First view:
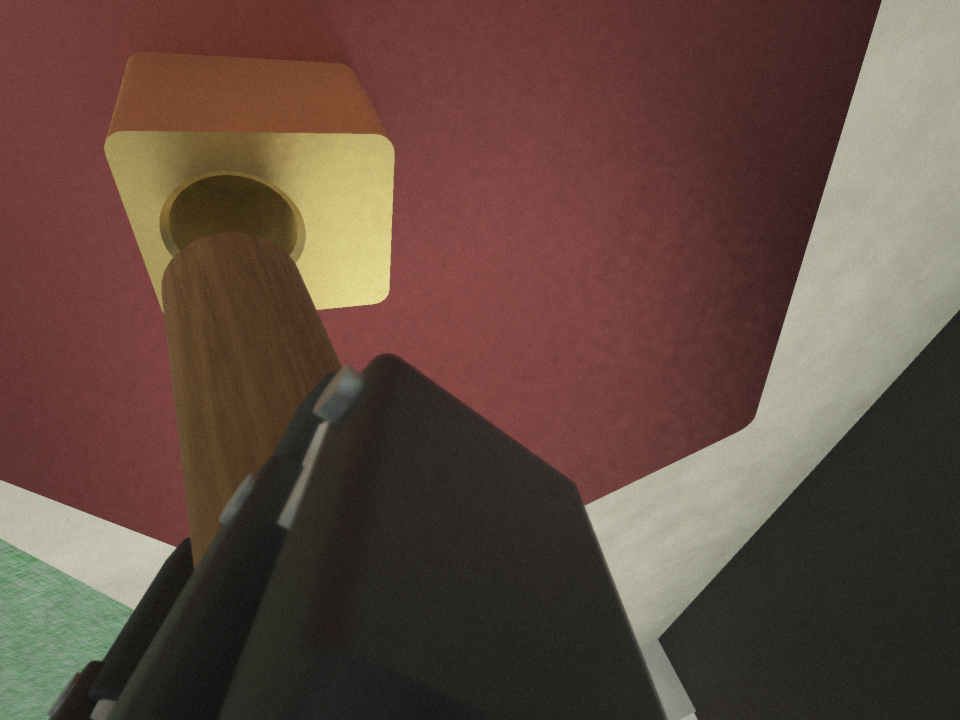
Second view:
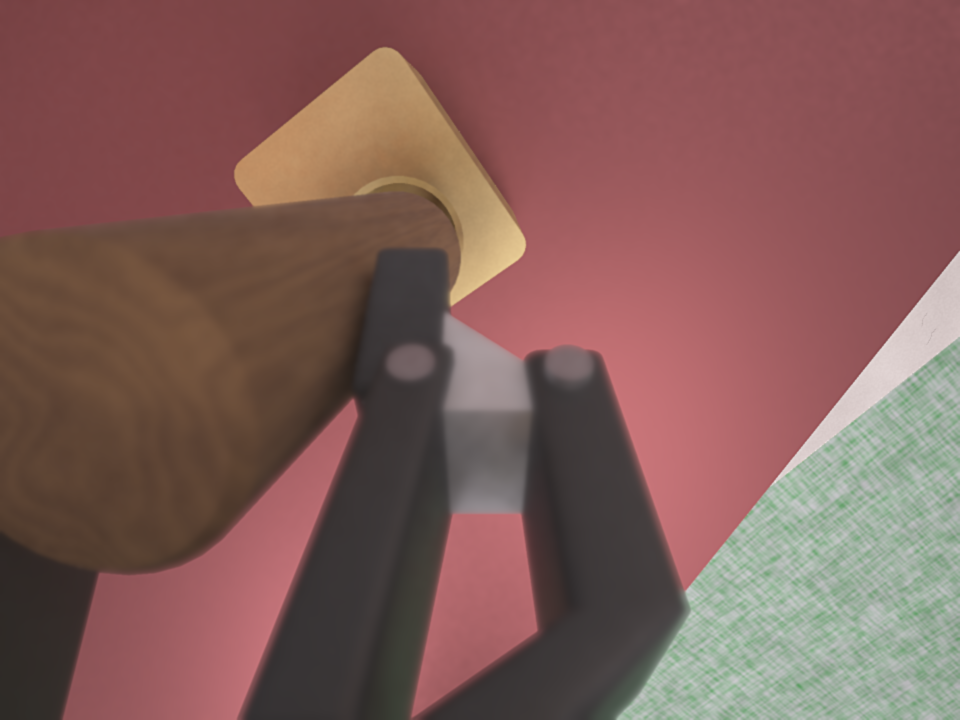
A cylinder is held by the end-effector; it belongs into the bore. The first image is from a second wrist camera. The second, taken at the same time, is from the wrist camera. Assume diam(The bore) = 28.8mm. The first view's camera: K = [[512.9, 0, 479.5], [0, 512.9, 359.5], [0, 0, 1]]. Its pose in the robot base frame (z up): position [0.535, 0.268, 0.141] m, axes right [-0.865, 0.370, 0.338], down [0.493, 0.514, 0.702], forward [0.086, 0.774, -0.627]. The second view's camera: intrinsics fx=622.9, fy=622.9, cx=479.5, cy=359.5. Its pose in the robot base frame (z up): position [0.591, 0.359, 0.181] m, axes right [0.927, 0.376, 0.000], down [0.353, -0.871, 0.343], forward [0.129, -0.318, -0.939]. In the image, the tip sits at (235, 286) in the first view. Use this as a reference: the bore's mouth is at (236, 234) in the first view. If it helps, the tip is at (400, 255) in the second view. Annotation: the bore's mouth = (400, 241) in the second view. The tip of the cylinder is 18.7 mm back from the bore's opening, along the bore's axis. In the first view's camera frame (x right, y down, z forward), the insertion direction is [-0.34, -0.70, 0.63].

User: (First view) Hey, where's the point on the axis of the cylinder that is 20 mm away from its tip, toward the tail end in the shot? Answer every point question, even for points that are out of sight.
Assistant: (250, 340)

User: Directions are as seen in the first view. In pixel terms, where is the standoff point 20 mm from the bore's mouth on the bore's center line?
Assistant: (240, 283)

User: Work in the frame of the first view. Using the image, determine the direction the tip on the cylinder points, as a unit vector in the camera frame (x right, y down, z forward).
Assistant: [-0.46, -0.63, 0.63]

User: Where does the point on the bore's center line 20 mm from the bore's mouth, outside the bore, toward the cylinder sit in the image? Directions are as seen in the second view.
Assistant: (390, 255)

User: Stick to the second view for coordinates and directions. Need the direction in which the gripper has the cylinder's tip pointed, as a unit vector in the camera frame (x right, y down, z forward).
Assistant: [0.13, -0.29, 0.95]

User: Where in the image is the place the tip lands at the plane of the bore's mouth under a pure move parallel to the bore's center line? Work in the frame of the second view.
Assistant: (409, 241)

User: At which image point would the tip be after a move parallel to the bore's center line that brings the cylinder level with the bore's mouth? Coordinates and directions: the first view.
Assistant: (232, 240)

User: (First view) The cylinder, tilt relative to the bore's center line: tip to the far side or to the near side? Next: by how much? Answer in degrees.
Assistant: 5 deg to the far side

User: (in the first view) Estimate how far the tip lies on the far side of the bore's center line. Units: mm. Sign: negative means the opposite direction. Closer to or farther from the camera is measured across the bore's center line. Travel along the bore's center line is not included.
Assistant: 1.9

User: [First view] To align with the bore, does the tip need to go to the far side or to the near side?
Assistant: Near side

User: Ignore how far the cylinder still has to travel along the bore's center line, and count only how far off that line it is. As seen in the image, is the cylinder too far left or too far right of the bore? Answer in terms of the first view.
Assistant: Too far left

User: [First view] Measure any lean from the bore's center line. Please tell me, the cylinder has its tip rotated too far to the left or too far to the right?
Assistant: Too far to the left.

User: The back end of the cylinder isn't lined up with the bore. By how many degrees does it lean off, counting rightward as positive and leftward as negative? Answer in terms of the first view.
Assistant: +6°
